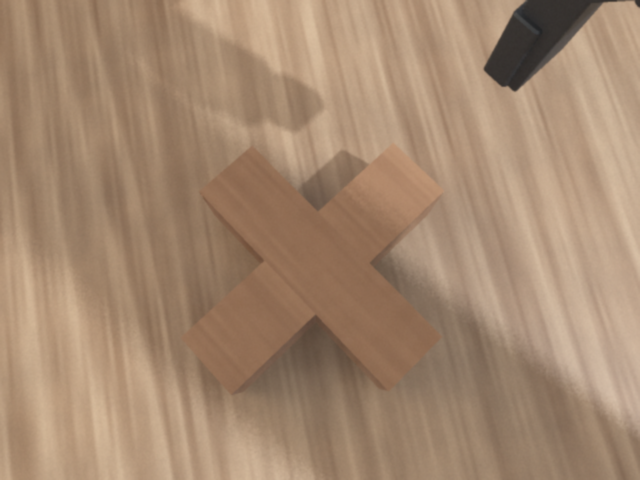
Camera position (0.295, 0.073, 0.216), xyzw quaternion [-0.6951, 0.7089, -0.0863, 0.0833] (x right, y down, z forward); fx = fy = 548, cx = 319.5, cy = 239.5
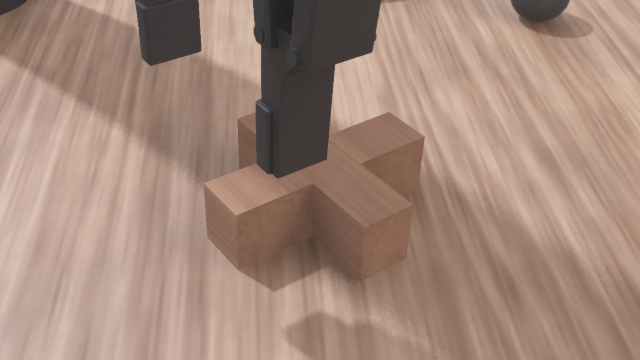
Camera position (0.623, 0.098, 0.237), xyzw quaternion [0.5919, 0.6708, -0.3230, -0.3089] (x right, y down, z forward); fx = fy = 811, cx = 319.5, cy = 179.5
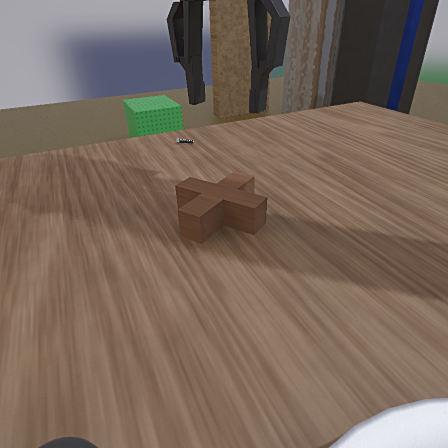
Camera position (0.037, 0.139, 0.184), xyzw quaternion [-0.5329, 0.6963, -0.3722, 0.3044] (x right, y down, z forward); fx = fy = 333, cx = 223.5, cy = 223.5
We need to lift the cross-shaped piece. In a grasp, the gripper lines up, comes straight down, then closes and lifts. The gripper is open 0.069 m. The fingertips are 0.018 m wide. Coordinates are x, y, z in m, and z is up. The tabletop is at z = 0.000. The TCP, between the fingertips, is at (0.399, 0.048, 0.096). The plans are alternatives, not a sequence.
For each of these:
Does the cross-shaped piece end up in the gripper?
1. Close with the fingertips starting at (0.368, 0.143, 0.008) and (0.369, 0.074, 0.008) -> No
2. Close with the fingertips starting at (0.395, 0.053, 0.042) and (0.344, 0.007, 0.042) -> No
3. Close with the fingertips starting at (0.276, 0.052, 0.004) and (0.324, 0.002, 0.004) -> No
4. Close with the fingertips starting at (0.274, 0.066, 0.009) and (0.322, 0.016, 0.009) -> Yes
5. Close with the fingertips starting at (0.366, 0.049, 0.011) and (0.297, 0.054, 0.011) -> No
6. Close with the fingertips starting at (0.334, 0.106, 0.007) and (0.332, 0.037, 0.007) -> Yes
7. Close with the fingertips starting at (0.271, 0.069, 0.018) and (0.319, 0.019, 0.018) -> Yes
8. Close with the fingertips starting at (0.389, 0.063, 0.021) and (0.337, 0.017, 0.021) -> Yes
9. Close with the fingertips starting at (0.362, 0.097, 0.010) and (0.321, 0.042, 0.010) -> No
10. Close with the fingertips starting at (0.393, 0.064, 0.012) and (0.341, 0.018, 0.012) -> Yes
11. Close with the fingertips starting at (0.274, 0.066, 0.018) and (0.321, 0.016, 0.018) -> Yes
